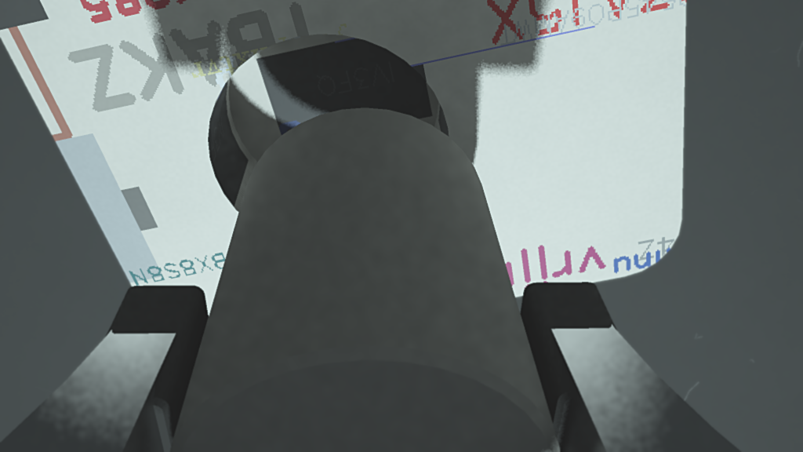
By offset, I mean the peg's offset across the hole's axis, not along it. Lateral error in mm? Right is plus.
5.9 mm
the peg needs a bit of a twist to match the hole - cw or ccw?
ccw
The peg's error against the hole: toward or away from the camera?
Away
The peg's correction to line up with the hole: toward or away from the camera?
Toward
